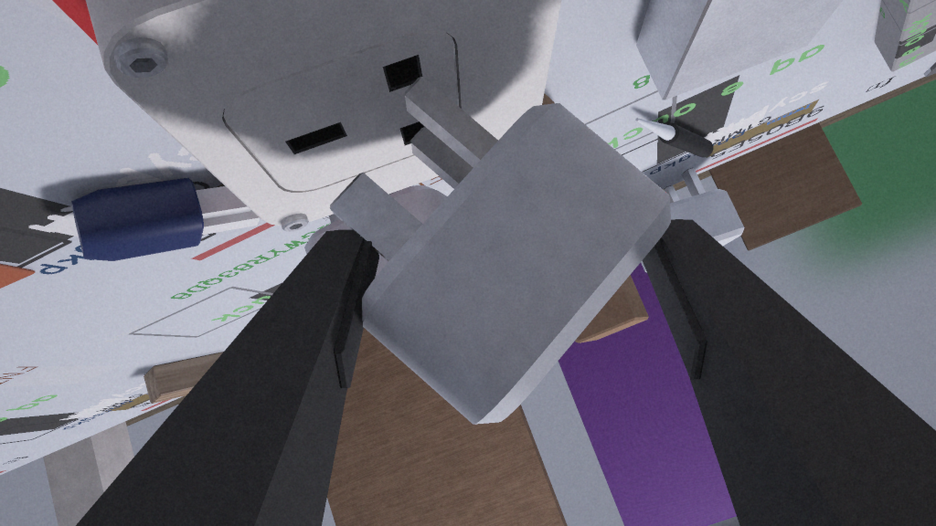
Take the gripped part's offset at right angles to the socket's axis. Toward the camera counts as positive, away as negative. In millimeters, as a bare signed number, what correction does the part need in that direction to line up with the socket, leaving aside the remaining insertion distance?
-2.0
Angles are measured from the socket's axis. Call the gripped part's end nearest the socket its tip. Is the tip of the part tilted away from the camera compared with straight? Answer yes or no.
no
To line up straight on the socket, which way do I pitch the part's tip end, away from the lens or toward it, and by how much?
Away from the lens, 6.3°
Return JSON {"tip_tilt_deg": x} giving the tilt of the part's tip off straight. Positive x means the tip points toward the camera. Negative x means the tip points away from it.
{"tip_tilt_deg": 6.3}
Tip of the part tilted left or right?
Left
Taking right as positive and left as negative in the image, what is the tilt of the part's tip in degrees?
-28.5°
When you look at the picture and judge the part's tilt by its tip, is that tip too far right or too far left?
The tip is too far left.
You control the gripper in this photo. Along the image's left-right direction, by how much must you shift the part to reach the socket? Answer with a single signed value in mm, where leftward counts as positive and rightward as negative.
+0.9 mm
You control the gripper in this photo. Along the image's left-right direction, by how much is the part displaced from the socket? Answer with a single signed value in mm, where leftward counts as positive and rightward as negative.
-0.9 mm
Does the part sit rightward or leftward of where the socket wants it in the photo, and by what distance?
Rightward, 0.9 mm
